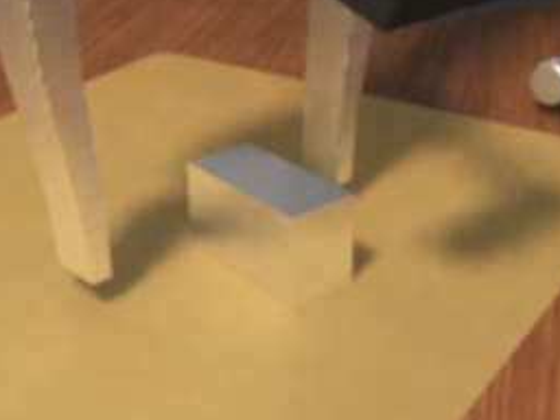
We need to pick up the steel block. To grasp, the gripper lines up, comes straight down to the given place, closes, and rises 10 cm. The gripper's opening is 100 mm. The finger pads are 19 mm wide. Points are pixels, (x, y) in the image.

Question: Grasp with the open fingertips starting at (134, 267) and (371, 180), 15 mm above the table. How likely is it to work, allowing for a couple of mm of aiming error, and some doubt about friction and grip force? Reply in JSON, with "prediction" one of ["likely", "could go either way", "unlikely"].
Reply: {"prediction": "likely"}
